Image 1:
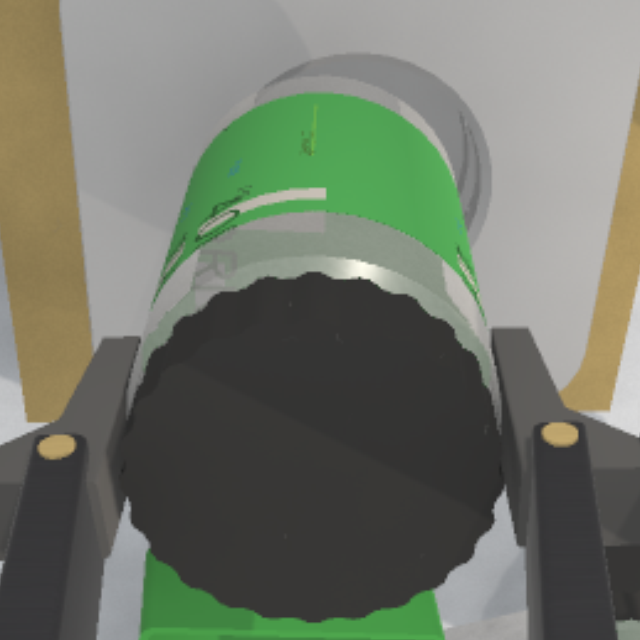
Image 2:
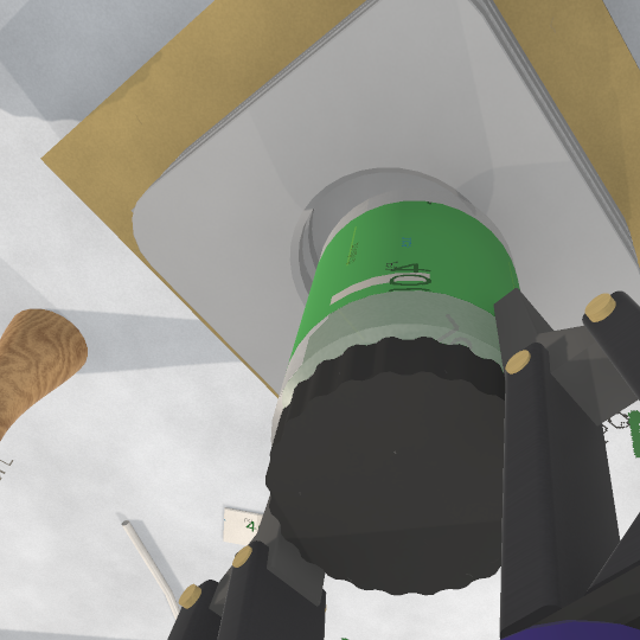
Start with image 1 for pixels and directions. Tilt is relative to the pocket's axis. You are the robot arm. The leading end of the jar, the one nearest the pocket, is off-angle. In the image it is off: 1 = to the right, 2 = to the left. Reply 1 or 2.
1
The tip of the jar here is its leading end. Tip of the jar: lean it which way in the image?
Left
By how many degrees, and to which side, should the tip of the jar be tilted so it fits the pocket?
5.6° to the left
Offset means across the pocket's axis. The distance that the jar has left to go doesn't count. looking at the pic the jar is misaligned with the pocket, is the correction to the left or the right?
to the right
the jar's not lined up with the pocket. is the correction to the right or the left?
to the right
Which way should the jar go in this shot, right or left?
It should go right.
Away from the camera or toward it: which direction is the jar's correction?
Away from the camera.
